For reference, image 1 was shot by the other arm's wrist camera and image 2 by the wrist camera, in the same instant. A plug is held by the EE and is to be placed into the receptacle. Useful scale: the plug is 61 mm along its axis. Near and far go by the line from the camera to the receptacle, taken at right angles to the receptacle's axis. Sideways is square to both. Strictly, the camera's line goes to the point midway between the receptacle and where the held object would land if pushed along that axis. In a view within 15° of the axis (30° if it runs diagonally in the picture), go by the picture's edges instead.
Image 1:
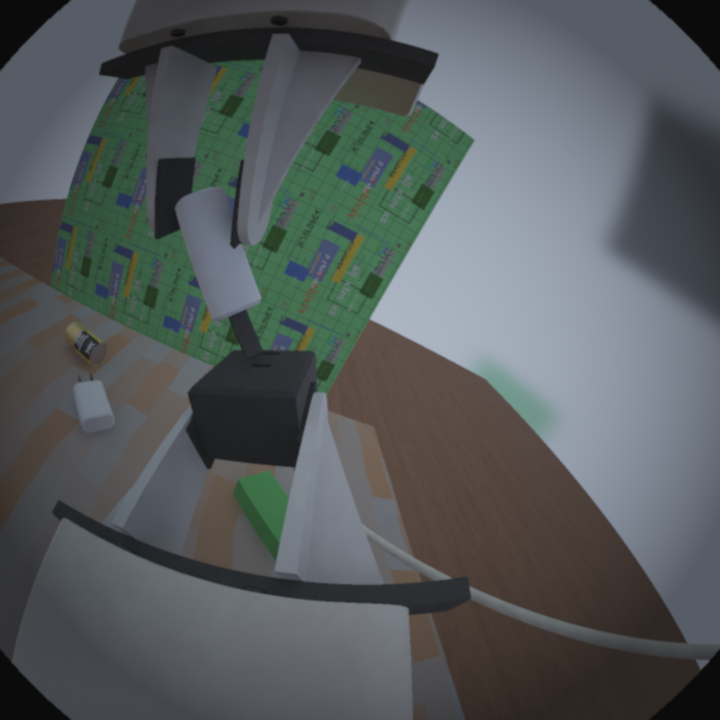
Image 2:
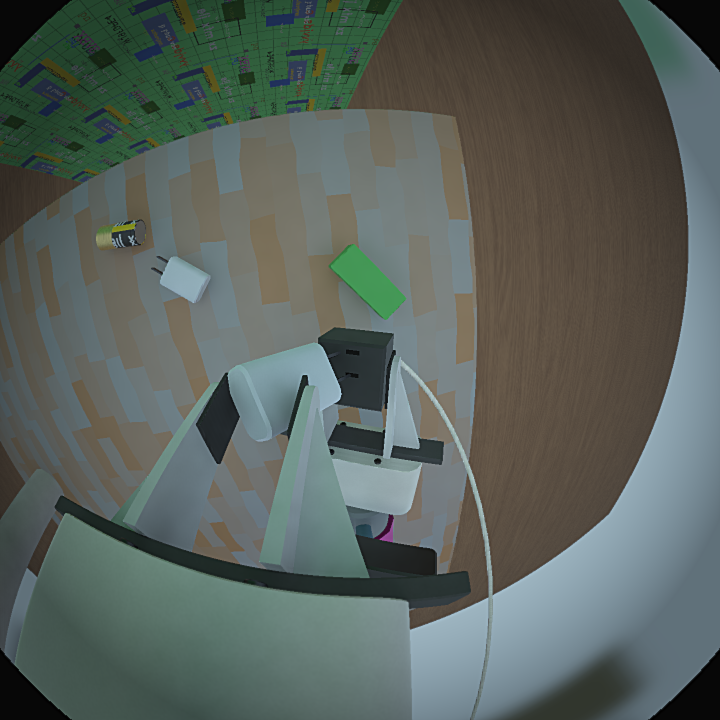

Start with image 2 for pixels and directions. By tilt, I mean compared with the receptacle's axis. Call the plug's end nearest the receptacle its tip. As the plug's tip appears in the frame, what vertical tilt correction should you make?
Tip tilted up

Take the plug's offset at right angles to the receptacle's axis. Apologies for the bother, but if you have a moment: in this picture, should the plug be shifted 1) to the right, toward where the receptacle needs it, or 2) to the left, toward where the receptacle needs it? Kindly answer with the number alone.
1

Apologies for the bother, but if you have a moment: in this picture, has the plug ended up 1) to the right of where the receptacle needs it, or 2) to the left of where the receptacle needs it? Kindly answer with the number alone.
2

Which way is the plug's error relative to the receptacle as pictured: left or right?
Left

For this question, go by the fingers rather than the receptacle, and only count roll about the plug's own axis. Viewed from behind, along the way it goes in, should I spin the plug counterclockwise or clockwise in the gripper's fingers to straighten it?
clockwise

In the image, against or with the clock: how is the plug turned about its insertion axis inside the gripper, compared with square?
against the clock

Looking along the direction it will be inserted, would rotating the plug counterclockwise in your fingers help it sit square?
No

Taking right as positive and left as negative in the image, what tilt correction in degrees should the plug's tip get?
-18.7°

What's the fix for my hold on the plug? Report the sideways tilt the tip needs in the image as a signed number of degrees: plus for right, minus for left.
-18.7°

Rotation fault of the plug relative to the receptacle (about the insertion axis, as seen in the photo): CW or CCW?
CCW

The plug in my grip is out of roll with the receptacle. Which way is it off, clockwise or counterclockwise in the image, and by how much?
Counterclockwise, by 31.7°.
